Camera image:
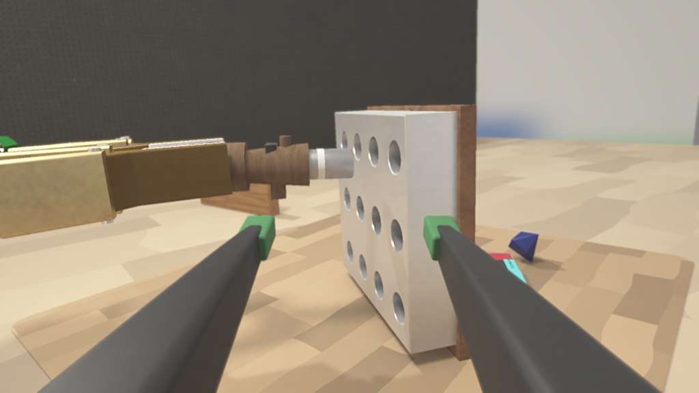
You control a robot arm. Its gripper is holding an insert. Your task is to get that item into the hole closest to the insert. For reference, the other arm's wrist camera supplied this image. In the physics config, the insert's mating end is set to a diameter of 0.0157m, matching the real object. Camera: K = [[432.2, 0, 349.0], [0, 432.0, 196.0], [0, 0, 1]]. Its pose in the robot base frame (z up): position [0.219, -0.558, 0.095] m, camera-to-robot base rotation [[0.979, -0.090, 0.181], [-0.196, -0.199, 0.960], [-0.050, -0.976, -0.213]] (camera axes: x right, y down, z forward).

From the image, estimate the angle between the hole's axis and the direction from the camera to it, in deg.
72
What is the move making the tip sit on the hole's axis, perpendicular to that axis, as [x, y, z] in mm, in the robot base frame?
[-0.2, 2.3, 4.9]
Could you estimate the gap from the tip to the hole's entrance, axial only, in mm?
12.7
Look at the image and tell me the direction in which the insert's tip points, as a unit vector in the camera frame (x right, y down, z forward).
[0.99, -0.04, 0.12]
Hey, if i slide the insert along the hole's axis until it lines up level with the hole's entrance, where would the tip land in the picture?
(375, 161)
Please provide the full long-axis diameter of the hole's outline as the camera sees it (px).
30
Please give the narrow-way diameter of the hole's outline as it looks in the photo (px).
9
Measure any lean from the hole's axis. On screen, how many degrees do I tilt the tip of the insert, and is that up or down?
3°, up
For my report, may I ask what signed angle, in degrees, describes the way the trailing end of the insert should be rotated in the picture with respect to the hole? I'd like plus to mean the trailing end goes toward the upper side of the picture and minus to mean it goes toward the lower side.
-3°
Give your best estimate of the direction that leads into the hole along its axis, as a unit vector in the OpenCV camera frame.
[0.96, -0.10, 0.25]
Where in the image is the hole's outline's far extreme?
(368, 152)
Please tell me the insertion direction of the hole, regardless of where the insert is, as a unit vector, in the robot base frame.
[1.00, 0.08, 0.00]
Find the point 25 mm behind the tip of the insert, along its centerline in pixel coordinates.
(304, 164)
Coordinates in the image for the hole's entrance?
(373, 151)
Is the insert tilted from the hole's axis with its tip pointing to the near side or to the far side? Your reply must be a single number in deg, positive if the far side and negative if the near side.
-8
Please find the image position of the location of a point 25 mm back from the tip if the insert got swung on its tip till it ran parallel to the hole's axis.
(304, 167)
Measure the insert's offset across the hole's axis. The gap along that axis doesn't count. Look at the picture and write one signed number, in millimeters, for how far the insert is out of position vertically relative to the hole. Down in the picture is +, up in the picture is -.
+5.2 mm
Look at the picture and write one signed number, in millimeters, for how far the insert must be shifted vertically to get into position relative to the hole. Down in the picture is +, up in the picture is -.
-5.2 mm
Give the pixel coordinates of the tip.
(352, 163)
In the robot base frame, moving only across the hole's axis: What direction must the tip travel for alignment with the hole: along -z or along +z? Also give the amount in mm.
4.9 mm +z
